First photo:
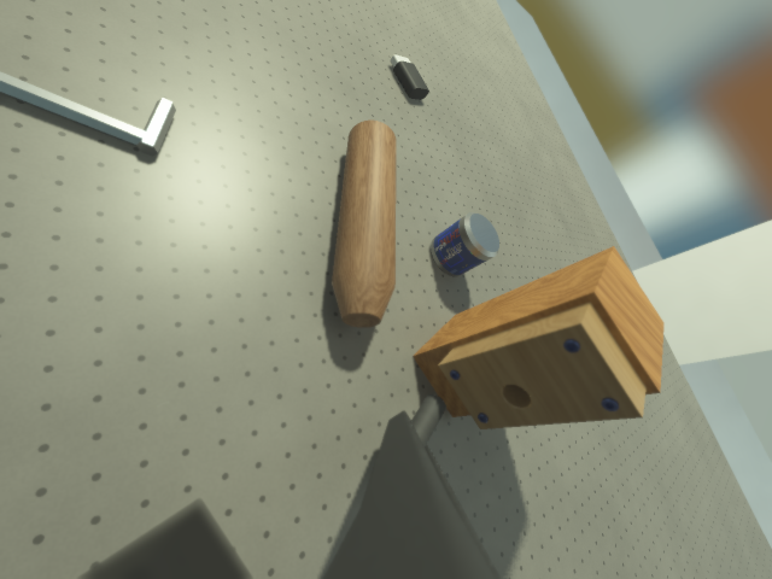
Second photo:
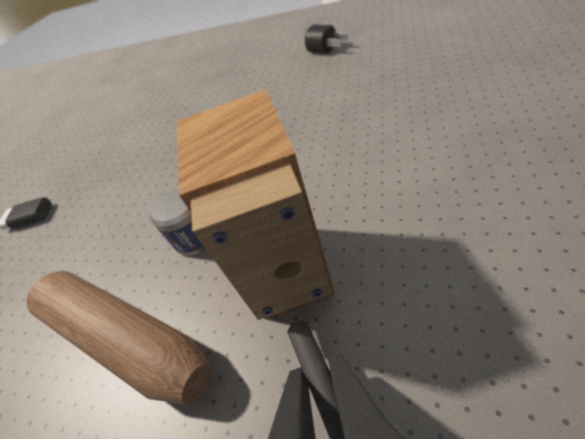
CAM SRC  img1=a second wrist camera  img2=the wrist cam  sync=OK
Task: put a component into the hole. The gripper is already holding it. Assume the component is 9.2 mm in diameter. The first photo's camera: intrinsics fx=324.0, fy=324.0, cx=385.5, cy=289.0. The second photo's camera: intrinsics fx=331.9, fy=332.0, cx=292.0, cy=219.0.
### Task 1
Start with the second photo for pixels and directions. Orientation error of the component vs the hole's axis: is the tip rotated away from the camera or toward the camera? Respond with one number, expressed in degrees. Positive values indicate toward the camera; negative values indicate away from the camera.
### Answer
-0.9
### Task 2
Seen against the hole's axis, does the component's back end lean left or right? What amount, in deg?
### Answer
right, 6.9°
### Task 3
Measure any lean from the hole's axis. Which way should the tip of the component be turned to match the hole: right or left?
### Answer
Right
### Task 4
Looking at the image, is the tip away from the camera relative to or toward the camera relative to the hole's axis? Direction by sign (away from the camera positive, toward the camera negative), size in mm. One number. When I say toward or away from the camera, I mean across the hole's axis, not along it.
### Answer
33.0
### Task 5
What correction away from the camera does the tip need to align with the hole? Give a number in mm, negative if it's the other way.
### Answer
-33.0
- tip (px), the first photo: (437, 400)
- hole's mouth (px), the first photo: (515, 397)
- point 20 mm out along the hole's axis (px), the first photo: (493, 438)
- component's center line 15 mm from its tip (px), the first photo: (420, 429)
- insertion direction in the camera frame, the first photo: [0.61, -0.40, 0.68]
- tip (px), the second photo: (296, 326)
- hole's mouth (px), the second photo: (289, 271)
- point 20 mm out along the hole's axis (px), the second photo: (305, 324)
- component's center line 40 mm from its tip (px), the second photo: (342, 432)
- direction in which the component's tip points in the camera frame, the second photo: [-0.36, -0.64, 0.68]
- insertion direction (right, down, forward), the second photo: [-0.25, -0.69, 0.68]
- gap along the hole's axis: 3.6 mm
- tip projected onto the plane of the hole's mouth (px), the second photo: (294, 318)
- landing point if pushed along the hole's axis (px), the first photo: (441, 395)
